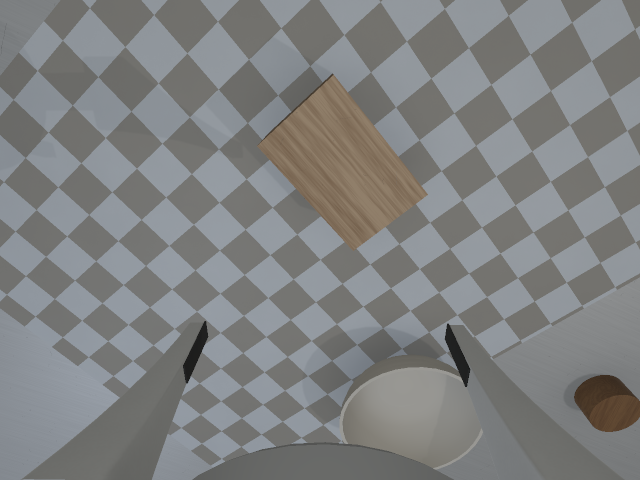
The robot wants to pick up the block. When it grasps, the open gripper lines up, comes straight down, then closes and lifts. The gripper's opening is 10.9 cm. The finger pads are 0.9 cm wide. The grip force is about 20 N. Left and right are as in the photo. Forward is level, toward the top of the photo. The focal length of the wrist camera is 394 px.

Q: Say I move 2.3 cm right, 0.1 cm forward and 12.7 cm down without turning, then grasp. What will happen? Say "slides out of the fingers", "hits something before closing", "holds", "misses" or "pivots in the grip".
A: slides out of the fingers
